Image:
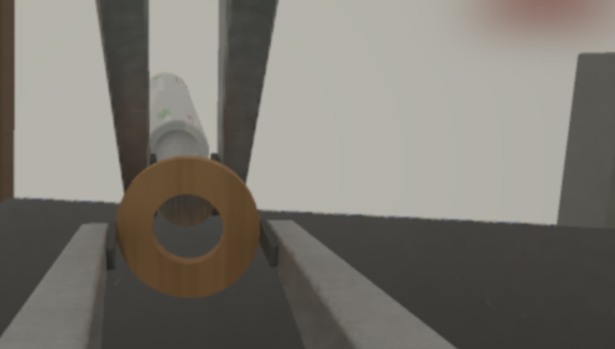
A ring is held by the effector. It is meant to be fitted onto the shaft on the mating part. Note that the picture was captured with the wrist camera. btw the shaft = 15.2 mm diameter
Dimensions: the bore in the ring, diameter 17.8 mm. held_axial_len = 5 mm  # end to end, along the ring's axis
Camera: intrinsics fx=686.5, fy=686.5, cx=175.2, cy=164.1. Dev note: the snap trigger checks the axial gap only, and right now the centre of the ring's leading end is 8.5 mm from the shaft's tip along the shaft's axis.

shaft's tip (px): (186, 199)
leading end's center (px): (188, 224)
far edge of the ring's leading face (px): (200, 290)
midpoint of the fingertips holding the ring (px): (187, 230)
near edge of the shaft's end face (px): (181, 172)
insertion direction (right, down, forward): [-0.05, -0.28, 0.96]
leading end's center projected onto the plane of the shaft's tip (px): (186, 212)
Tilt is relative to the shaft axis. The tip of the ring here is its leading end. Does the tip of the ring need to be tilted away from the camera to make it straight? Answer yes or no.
no
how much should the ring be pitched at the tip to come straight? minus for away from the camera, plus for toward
+6.9°
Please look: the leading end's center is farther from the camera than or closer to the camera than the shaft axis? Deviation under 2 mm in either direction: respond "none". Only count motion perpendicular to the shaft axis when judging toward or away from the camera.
farther
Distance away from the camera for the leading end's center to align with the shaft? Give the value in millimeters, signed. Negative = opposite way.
-3.5
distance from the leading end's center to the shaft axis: 3.6 mm
